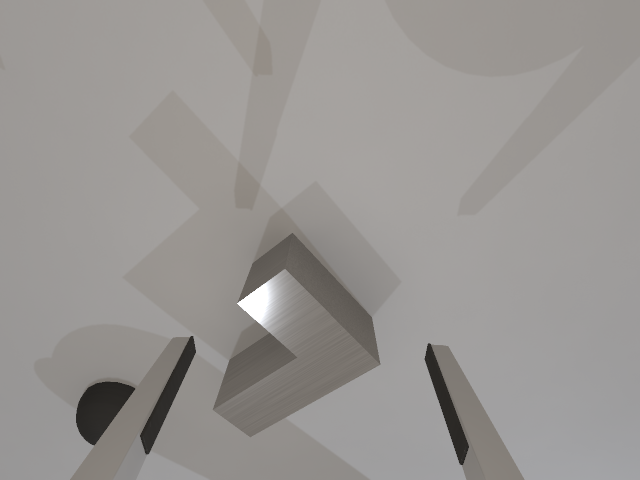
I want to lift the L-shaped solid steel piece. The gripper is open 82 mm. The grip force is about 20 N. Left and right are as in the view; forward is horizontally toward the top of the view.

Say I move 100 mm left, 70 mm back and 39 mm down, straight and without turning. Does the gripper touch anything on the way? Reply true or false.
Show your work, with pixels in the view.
Path of the gripper's tip: (310, 347) to (133, 390)
Height above the table: 48 mm to 9 mm
After 54 mm, a finger hits the L-shaped solid steel piece at (311, 366).
Answer: true
